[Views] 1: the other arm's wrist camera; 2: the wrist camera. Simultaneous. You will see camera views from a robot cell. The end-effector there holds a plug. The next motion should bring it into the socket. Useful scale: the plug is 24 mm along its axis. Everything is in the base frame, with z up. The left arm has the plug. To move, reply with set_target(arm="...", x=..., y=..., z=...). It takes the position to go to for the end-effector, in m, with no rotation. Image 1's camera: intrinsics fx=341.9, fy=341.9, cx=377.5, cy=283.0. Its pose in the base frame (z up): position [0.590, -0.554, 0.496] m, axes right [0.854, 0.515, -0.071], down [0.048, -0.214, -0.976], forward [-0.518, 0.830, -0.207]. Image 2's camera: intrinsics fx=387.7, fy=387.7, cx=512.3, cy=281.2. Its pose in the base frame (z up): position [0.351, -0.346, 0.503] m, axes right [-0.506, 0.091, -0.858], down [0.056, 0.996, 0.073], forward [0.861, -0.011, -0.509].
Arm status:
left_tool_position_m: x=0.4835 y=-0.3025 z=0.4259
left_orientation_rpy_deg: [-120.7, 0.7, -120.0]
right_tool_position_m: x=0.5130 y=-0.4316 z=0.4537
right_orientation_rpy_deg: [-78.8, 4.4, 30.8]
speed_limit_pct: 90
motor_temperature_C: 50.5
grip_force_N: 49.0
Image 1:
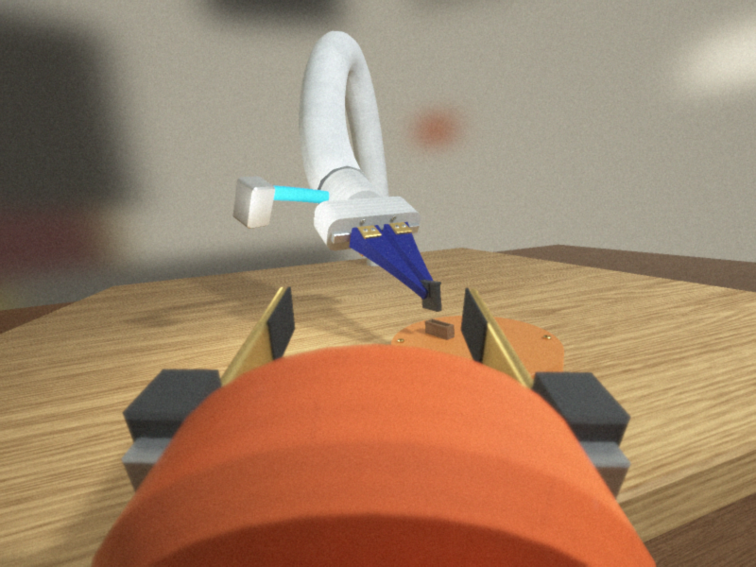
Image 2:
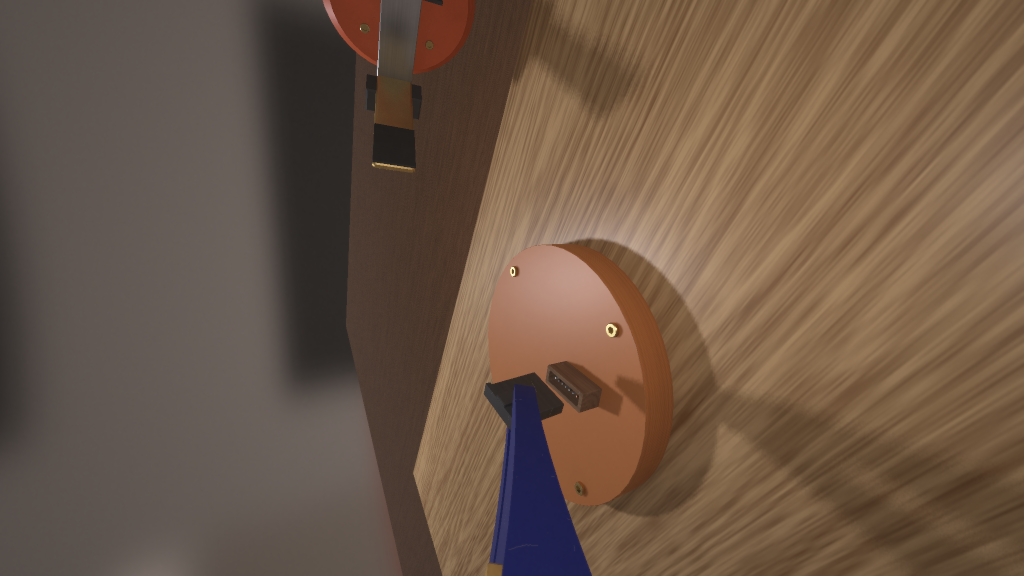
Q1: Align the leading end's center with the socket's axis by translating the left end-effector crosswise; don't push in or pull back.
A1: set_target(arm="left", x=0.4886, y=-0.3007, z=0.4259)
